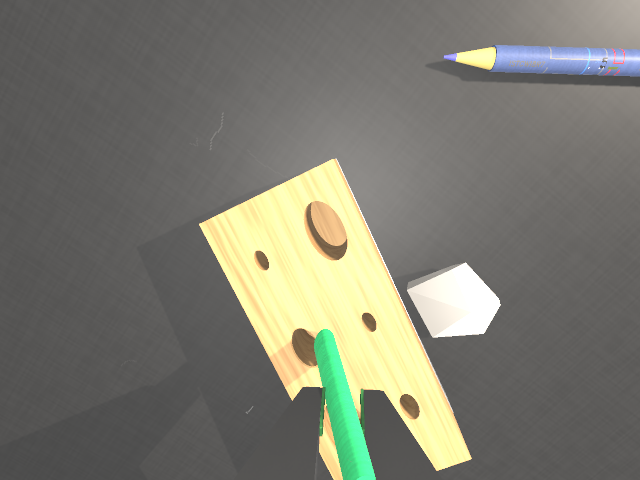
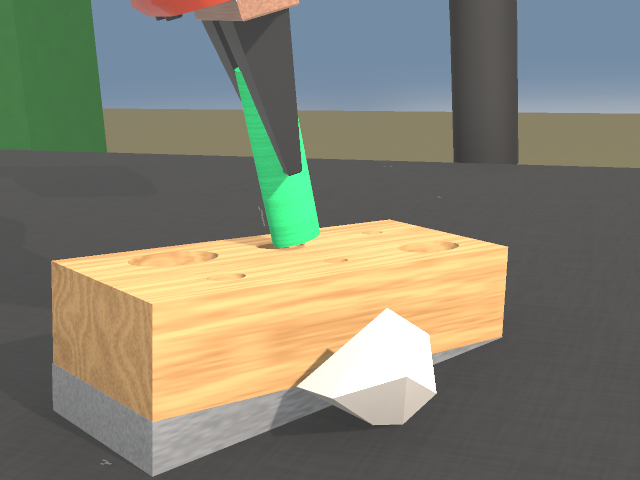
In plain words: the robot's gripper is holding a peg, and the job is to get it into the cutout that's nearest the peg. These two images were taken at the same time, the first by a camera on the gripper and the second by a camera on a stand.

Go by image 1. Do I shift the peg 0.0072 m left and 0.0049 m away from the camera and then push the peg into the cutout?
Not yet. Swing the peg's back end 16° left and 13° towards the camera, pivoting on its tip. Roll it 26° counterclockwise, as seen from its back end. Then make that move, and slide it straight in.
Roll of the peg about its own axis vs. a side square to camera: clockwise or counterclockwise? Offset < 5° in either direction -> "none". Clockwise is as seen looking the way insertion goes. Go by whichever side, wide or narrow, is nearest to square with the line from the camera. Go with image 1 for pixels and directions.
Clockwise
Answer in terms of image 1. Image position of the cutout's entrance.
(306, 348)
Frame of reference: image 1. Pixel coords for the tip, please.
(324, 344)
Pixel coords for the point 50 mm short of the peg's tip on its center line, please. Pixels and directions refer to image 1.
(354, 458)
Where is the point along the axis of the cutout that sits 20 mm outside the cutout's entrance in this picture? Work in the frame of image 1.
(300, 373)
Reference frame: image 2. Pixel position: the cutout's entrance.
(280, 244)
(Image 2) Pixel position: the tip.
(296, 238)
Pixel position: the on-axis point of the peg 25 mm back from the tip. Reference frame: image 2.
(282, 170)
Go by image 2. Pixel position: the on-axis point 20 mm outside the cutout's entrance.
(282, 185)
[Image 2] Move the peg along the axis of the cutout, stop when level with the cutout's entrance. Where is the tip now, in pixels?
(296, 249)
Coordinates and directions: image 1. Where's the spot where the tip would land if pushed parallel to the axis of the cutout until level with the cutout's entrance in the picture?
(325, 340)
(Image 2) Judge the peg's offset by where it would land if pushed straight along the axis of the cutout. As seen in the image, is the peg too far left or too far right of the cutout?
Too far right
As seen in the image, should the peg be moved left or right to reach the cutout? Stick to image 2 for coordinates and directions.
Left
